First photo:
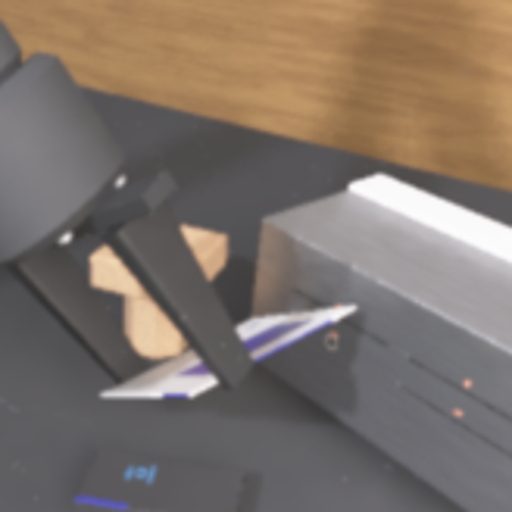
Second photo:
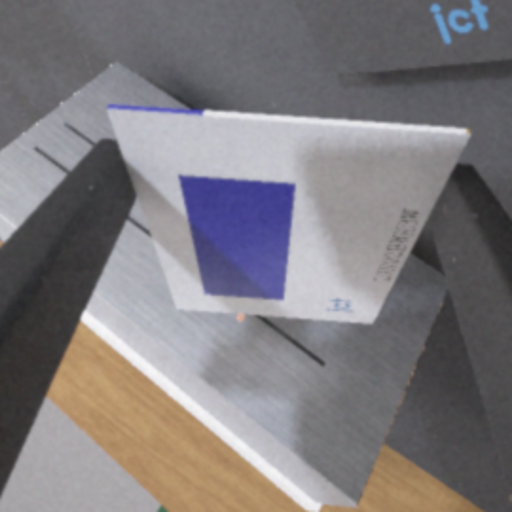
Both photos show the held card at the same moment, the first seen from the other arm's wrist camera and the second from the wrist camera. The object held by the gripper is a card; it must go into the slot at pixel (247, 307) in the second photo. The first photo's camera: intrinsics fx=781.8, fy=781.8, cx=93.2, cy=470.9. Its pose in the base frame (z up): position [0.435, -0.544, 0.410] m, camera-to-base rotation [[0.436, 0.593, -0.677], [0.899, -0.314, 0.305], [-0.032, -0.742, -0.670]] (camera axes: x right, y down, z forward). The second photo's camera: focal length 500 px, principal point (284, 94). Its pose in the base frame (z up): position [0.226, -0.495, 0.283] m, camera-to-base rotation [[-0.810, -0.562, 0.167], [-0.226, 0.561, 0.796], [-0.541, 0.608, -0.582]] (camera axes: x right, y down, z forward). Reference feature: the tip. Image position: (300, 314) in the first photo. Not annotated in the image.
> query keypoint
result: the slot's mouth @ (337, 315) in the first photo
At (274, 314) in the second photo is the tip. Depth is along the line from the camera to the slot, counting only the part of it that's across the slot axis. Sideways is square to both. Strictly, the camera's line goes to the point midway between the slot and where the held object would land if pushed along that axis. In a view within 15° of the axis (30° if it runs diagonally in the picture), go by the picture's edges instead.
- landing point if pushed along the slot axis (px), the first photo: (323, 305)
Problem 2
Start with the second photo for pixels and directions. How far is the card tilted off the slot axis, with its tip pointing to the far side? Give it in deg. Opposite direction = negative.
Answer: -1
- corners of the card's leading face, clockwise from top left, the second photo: (182, 306), (367, 319), (367, 323), (182, 309)
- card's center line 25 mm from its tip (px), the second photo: (277, 279)
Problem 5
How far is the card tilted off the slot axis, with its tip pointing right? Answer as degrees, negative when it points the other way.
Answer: 7
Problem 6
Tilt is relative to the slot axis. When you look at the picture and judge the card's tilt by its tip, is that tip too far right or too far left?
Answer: The tip is too far right.
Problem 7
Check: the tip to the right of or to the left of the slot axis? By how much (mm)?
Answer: right, 8 mm
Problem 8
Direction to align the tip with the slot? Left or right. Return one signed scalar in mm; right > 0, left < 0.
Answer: -8
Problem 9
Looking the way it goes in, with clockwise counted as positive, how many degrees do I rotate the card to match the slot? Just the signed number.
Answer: +29
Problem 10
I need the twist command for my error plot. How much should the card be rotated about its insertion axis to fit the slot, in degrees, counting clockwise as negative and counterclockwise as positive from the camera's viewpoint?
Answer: -29°
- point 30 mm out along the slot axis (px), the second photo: (258, 273)
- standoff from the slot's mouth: 12 mm
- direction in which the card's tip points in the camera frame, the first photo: [0.78, -0.43, 0.45]
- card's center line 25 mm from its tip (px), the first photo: (258, 335)
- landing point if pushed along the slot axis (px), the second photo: (269, 326)
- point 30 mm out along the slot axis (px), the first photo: (280, 337)
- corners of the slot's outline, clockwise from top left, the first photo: (293, 287), (386, 343), (386, 346), (292, 290)
